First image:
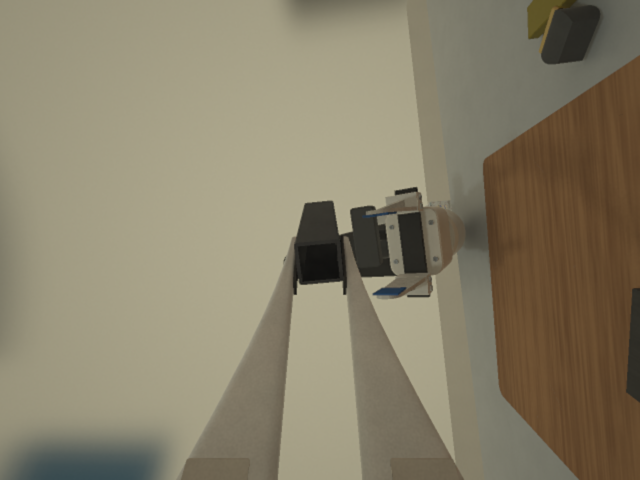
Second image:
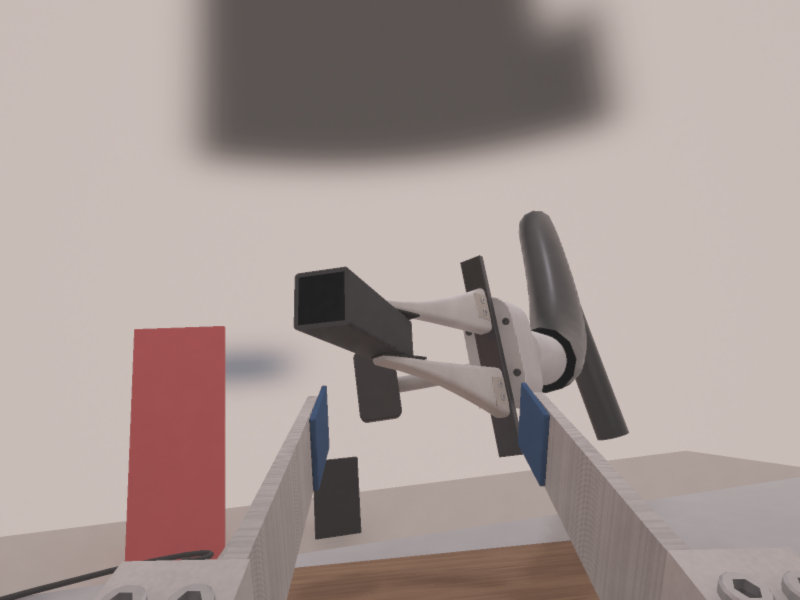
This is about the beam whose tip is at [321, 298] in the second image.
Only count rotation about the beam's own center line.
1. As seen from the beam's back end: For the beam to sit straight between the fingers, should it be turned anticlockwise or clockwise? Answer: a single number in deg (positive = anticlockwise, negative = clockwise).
-6
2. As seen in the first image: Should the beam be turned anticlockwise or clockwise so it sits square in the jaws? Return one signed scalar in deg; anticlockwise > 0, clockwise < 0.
-6
